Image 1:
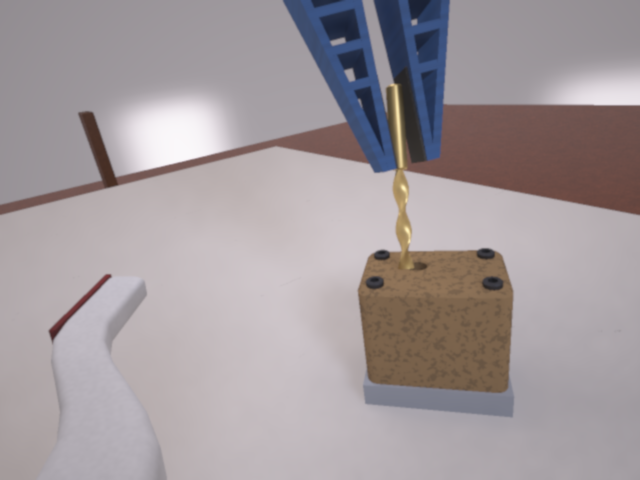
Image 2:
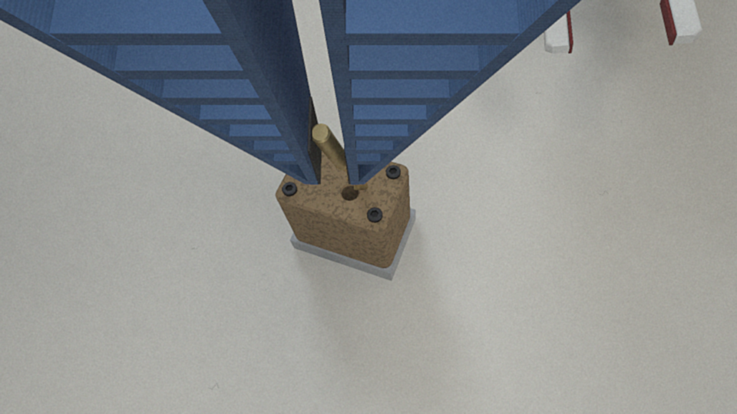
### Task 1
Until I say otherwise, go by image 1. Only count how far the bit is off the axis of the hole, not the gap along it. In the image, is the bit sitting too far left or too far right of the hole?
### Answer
Left

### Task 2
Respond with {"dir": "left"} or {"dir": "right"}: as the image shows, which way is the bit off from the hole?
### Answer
{"dir": "left"}

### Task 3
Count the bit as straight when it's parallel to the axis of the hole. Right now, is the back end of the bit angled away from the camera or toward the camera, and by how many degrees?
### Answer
Away from the camera, 18 degrees

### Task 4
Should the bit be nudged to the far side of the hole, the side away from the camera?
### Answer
Yes

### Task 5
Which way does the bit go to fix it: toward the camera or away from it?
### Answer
Away from the camera, 3 mm.

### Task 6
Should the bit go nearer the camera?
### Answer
No
